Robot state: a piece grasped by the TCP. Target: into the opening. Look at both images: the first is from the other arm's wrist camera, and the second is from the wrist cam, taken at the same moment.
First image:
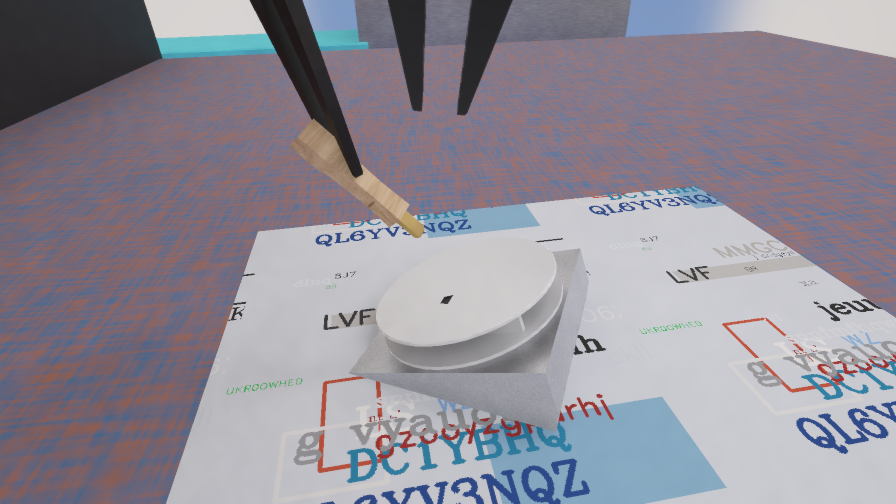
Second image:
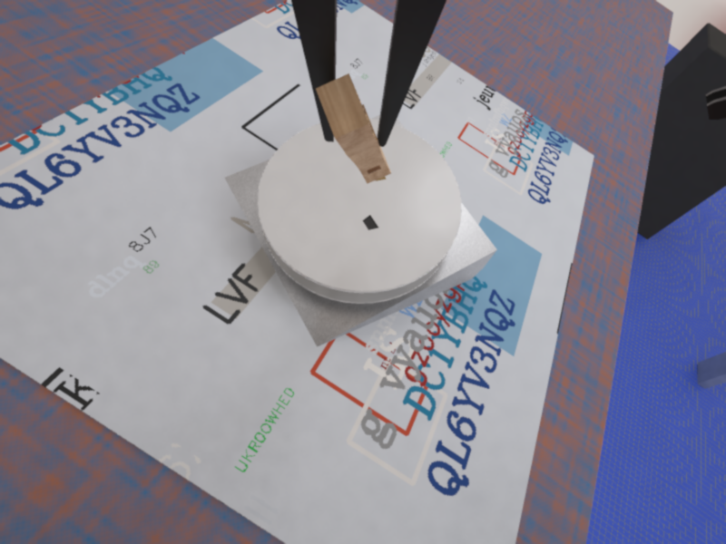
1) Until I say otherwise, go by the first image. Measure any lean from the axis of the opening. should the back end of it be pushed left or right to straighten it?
right

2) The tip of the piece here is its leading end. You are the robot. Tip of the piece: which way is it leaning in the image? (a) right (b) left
a

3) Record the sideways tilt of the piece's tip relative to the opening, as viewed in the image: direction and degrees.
Right, 26°
